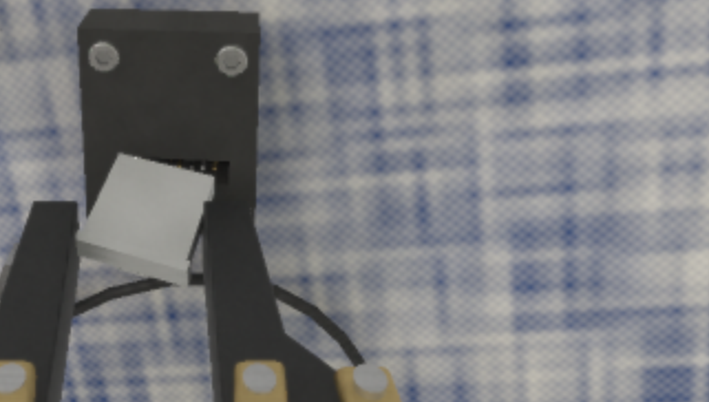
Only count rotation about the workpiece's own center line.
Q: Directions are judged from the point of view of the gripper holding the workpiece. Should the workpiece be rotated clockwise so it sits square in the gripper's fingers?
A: yes
